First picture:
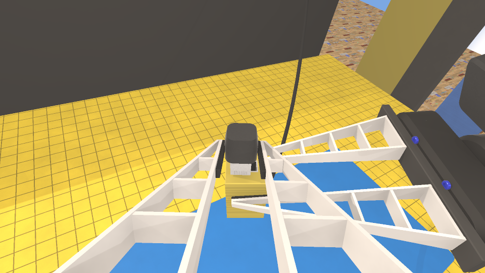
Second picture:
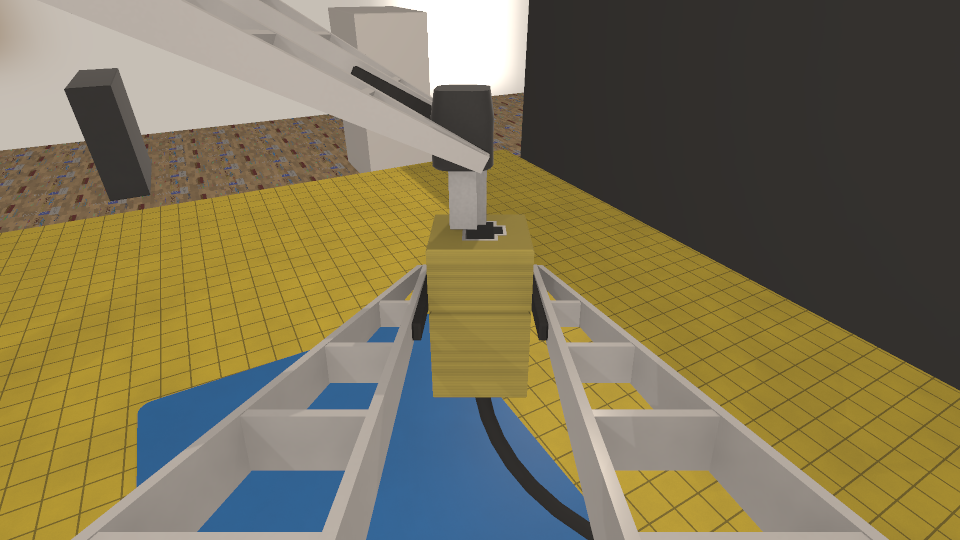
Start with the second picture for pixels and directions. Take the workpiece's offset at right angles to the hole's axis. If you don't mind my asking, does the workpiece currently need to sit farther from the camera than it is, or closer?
closer
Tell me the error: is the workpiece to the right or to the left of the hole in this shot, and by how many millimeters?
To the left, 3.8 millimeters
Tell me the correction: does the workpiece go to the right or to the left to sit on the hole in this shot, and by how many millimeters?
To the right, 3.8 millimeters
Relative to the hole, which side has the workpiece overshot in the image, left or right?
Left
